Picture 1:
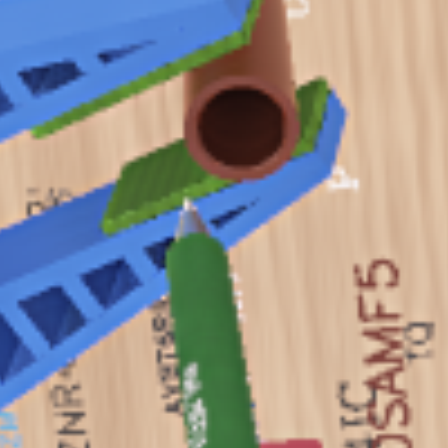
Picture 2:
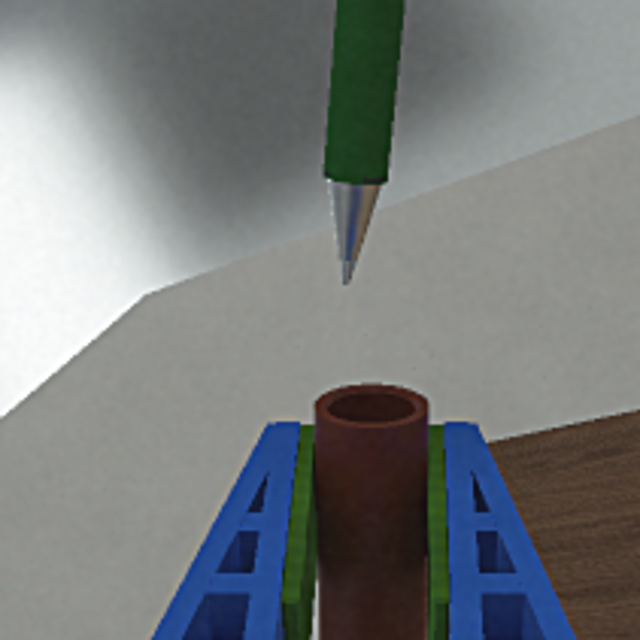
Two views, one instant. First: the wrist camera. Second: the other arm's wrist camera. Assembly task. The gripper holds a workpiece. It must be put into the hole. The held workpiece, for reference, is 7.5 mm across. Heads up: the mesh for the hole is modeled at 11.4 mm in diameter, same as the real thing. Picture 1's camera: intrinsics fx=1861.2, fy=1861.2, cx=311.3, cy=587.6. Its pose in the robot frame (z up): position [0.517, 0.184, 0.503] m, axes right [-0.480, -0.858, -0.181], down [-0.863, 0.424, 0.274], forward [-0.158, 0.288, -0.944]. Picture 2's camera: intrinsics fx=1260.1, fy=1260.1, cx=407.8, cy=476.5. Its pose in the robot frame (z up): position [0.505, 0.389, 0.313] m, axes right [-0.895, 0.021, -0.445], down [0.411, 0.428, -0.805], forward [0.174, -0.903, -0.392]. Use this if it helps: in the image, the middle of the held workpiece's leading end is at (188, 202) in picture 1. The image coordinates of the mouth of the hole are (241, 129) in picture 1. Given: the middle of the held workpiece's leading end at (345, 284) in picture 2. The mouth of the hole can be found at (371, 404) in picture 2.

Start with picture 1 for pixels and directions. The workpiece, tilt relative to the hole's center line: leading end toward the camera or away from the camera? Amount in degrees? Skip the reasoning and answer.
4° toward
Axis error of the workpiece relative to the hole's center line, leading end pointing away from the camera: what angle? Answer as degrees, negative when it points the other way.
-4
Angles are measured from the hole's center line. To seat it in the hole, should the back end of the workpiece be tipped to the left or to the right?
left
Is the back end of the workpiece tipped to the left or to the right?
right
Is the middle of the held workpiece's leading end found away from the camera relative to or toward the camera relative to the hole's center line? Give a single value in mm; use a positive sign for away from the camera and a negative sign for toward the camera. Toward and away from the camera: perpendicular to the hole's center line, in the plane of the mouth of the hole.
0.7
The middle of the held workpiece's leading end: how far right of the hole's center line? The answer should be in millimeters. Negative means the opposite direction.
-7.2
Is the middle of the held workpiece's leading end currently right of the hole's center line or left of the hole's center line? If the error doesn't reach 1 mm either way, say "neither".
Left
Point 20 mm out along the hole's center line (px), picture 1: (246, 203)
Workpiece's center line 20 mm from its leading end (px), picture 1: (201, 296)
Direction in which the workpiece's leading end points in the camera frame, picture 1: [-0.13, -0.69, 0.72]
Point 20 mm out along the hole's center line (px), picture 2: (371, 255)
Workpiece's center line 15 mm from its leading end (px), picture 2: (357, 157)
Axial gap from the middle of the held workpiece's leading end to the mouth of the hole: 18.2 mm
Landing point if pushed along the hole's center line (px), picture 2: (347, 424)
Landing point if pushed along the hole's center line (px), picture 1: (187, 136)
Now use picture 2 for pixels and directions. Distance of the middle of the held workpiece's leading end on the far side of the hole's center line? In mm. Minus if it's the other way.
-6.4
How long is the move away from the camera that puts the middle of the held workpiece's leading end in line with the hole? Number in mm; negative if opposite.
6.4
